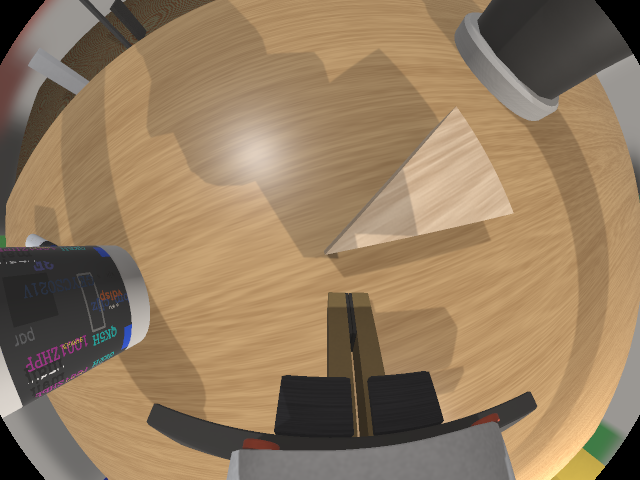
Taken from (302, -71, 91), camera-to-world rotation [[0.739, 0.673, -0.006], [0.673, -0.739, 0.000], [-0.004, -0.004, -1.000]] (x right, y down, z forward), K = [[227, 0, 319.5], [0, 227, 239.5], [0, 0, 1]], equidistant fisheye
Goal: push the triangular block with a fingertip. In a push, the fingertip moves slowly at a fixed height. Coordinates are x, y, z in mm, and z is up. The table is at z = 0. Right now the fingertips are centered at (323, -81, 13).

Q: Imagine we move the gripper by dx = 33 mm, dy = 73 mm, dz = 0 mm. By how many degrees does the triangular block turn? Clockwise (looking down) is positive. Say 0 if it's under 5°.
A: 0

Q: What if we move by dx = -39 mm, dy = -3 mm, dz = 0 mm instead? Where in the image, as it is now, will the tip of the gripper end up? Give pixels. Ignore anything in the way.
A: (258, 235)

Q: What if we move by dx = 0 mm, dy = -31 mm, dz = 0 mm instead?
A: (290, 358)

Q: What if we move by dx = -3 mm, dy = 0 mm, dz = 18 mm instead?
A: (345, 312)

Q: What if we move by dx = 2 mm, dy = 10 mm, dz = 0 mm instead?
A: (370, 287)
